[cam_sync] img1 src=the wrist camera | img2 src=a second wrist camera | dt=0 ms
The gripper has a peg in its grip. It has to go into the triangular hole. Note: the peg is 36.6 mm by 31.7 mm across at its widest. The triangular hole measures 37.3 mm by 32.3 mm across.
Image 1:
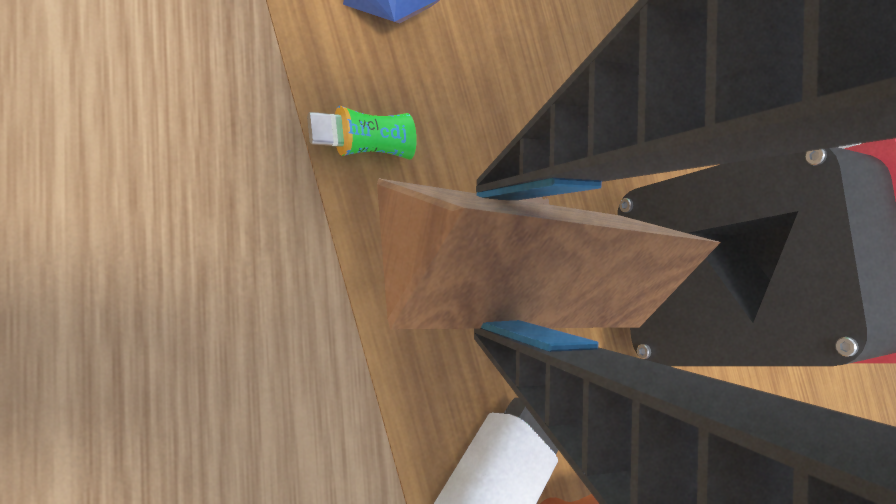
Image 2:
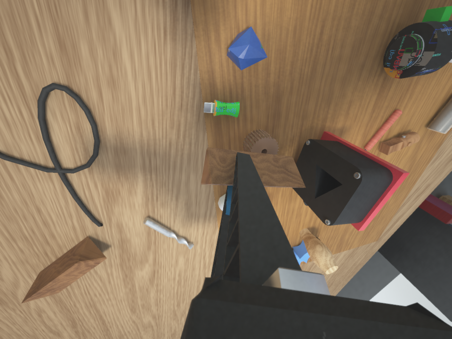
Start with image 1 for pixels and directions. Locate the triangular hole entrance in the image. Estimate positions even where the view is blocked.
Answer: [743, 255]
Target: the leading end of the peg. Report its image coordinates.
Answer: [659, 261]
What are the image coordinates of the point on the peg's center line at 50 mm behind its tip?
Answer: [539, 250]
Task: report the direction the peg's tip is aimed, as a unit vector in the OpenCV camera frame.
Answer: [0.81, 0.07, 0.58]
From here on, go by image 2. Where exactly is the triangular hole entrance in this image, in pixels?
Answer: [323, 182]
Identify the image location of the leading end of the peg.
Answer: [293, 177]
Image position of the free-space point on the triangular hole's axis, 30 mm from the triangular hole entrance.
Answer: [299, 182]
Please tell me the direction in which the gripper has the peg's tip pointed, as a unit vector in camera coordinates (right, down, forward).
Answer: [0.94, 0.06, 0.34]
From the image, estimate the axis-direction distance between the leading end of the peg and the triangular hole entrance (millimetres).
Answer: 30 mm
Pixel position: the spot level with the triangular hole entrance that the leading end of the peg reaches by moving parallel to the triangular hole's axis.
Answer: [316, 177]
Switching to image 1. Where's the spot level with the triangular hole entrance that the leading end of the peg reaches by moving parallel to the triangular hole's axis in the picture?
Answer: [714, 261]
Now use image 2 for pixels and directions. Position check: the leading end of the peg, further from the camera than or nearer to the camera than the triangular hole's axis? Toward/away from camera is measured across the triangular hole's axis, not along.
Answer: further
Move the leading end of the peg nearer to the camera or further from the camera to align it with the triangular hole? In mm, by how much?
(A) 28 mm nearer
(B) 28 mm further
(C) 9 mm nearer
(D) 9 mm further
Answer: C
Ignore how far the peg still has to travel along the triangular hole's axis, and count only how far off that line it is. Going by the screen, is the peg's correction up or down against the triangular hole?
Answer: The correction is down on the screen.
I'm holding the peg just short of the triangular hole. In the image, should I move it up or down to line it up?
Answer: down
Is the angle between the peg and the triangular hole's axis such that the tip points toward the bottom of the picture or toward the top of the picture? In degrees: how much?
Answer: down, 2.7 degrees
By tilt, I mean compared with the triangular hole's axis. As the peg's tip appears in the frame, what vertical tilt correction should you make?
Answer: Tip tilted up
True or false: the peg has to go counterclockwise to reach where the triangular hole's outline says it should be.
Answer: True.
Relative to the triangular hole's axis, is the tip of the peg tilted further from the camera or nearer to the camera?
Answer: further
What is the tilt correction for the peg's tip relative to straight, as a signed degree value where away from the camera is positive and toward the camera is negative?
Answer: -2.1°
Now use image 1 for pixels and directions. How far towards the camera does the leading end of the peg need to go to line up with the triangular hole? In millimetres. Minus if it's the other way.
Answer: 10
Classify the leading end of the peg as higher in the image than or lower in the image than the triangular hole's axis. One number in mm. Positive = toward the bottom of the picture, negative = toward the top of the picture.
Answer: 2
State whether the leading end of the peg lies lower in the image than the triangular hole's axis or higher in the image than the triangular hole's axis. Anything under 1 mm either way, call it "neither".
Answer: lower
